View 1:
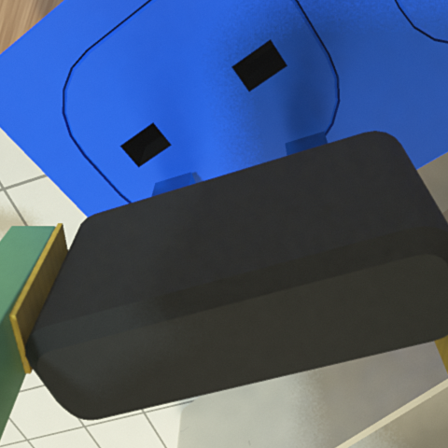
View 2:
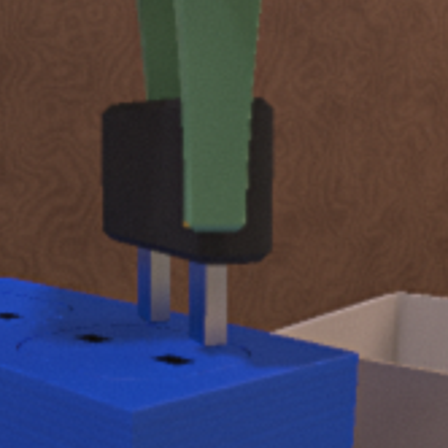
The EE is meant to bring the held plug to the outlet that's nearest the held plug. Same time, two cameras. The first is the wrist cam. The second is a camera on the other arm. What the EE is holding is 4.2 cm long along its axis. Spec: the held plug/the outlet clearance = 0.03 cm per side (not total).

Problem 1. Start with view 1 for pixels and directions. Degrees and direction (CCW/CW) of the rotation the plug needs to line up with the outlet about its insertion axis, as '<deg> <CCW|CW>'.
17 CCW

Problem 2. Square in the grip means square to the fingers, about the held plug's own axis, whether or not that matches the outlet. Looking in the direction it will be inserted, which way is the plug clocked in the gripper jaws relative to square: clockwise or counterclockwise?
Counterclockwise

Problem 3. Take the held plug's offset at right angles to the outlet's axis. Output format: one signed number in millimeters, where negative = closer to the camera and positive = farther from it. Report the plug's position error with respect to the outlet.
9

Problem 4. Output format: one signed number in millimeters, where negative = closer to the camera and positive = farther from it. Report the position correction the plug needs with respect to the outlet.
-9

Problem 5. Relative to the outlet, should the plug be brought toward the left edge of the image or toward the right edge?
It should be brought toward the left edge.
